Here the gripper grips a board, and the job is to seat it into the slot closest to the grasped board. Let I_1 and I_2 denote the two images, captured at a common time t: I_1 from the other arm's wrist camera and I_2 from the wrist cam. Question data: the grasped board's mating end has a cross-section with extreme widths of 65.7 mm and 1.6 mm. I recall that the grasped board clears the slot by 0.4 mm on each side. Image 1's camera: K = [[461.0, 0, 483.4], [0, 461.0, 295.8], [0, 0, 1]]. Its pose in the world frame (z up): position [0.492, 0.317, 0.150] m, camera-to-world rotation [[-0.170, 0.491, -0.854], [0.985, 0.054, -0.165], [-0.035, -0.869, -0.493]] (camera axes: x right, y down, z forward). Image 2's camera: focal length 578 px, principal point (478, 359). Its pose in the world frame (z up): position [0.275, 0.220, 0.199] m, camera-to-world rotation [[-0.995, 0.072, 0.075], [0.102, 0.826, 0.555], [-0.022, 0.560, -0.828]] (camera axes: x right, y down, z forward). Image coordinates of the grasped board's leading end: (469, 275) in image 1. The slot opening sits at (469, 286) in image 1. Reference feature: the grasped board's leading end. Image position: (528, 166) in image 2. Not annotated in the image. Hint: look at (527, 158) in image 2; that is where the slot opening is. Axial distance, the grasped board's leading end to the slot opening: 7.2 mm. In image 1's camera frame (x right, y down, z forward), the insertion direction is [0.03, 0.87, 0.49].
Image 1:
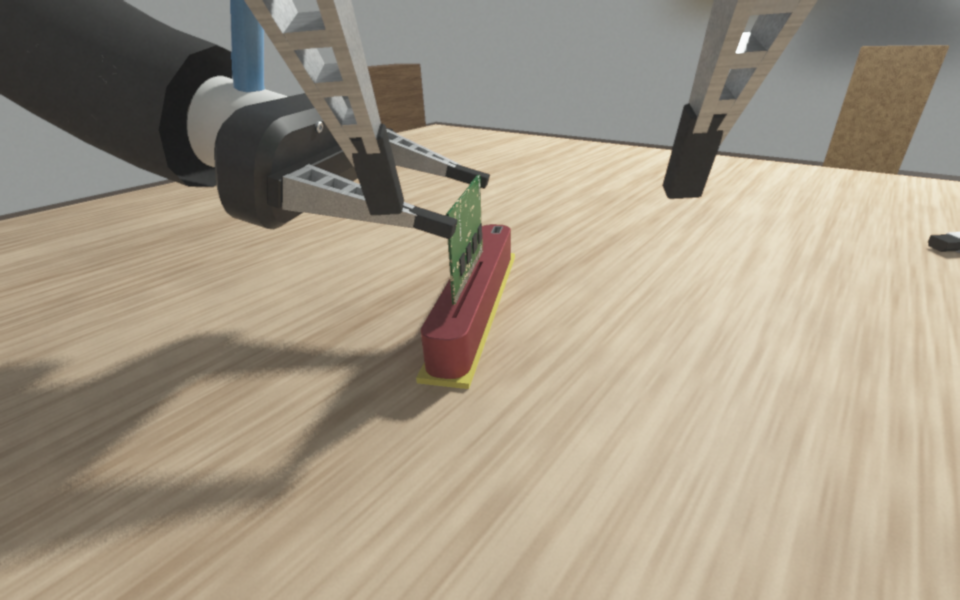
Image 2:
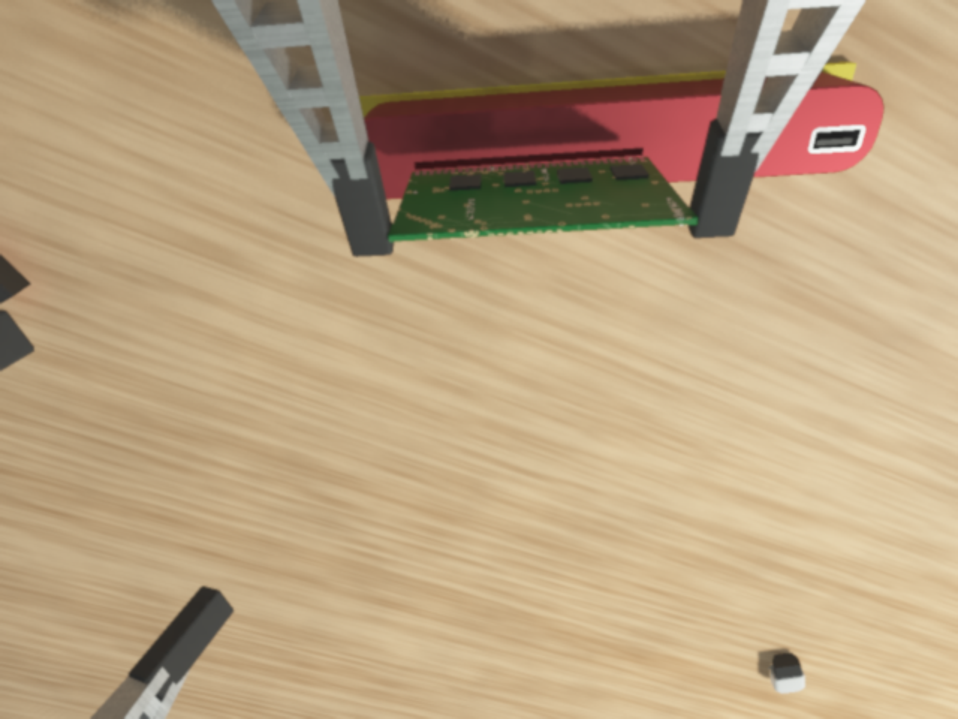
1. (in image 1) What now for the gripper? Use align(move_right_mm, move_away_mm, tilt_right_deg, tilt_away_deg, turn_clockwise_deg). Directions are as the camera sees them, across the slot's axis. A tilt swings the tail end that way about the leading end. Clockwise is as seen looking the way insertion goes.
align(-0.3, 0.0, 0, 0, 0)
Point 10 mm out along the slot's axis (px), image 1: (468, 270)
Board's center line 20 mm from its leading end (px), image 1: (467, 241)
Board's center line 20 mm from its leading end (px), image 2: (533, 189)
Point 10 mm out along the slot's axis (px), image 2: (529, 168)
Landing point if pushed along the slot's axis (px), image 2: (527, 159)
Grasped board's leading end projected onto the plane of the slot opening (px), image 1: (469, 286)
